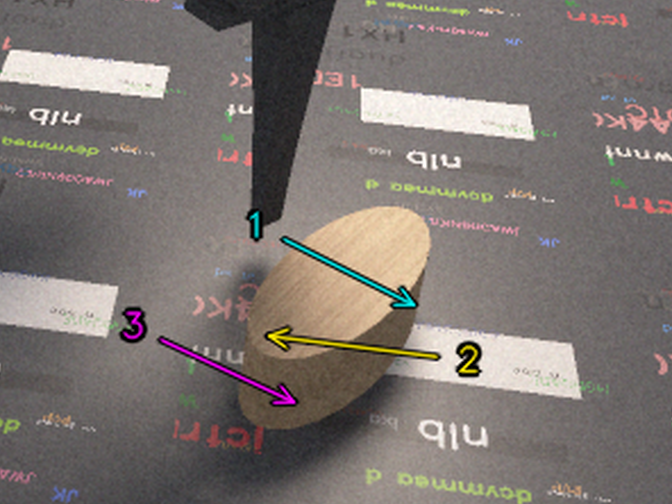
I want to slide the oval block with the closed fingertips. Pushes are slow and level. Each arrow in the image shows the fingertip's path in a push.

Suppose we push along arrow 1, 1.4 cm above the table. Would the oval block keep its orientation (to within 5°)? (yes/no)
no
